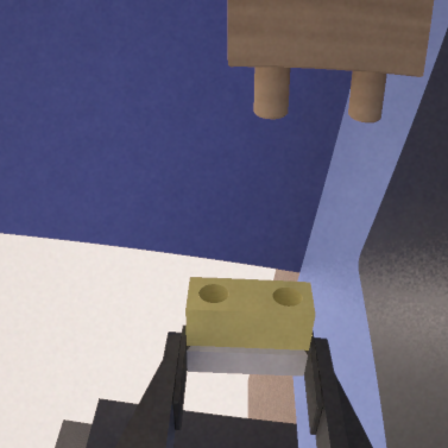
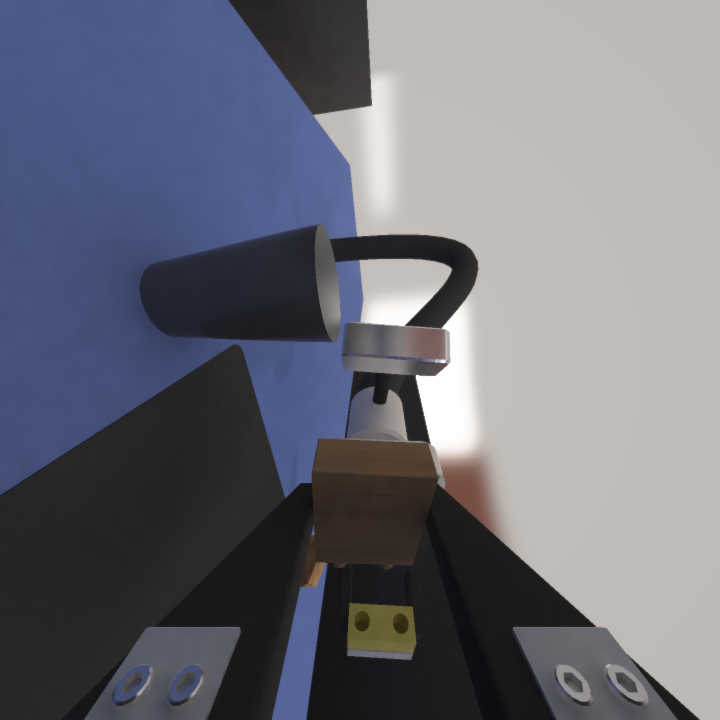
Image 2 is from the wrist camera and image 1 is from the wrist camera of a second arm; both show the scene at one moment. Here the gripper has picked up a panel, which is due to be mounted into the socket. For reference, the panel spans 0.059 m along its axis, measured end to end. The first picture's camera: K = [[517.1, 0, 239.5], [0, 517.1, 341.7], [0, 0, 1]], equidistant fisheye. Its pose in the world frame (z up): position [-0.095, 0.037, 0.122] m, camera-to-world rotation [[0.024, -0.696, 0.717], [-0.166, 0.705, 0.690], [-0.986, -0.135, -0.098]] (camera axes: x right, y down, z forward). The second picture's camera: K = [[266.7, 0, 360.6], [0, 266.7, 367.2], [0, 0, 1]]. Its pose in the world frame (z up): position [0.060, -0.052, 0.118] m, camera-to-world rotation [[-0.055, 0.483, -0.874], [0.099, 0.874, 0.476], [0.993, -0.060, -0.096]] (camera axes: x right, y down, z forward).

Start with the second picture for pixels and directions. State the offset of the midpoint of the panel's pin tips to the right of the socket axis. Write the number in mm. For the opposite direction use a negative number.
-11
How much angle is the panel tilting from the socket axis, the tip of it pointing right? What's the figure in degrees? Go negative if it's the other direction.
-2
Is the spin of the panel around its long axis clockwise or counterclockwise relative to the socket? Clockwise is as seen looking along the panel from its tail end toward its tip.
counterclockwise
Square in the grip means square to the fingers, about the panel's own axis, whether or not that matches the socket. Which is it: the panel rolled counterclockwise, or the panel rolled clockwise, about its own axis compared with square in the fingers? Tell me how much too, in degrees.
0 degrees
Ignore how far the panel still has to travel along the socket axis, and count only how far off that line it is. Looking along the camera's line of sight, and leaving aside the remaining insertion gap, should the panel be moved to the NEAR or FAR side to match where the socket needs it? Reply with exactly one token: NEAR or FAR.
NEAR
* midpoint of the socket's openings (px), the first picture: (250,294)
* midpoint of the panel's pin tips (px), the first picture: (318,115)
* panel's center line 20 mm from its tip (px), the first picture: (325,17)
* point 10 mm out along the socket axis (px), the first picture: (253,262)
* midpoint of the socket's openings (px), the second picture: (381,622)
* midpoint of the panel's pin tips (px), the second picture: (362,560)
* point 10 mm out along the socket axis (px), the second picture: (382,613)
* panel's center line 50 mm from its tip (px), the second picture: (372,477)
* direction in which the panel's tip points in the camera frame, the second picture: [-0.06, 0.87, 0.48]
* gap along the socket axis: 49 mm
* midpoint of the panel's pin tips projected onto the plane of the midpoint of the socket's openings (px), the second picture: (360,612)
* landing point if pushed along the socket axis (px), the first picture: (292,305)
